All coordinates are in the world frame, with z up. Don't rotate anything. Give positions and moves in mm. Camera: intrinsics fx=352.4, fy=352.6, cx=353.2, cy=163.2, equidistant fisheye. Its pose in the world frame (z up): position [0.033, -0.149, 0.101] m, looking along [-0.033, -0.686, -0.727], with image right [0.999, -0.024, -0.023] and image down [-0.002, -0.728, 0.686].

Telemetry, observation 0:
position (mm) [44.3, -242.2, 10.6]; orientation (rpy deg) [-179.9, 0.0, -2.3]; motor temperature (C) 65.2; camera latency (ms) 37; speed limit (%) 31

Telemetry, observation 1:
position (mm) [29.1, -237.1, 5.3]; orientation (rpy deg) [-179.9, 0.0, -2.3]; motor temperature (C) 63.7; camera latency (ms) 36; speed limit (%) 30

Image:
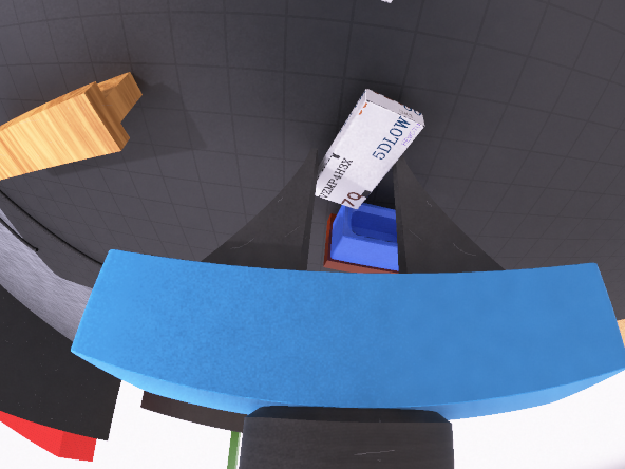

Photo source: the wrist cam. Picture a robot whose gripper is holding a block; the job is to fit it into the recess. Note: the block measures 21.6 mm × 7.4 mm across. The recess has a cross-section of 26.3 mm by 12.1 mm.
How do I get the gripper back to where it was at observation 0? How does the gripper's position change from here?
[15.2, -5.1, 5.3]

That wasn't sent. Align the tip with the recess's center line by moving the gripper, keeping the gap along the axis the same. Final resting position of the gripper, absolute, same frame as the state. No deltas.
[50.4, -244.9, 11.1]
